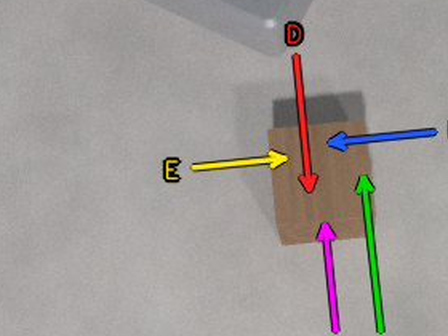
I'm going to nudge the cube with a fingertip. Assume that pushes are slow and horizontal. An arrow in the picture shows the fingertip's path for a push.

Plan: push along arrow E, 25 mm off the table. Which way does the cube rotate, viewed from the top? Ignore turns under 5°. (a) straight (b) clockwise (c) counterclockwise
b
